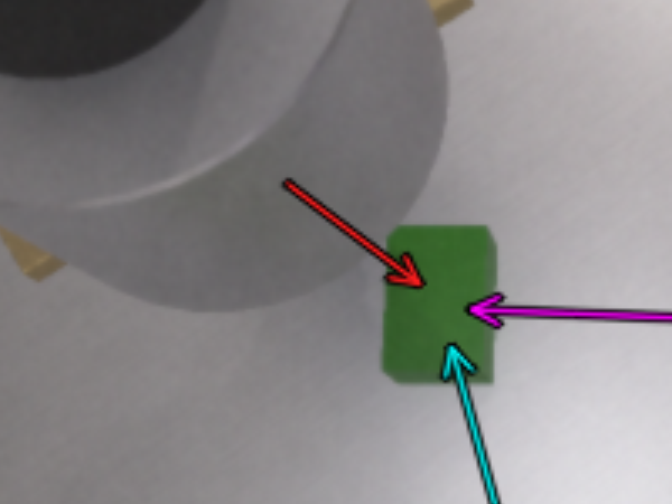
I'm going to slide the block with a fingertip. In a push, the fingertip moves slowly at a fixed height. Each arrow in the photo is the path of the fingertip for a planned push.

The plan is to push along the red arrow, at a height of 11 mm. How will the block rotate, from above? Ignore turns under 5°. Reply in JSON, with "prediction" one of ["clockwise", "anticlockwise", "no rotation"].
{"prediction": "clockwise"}
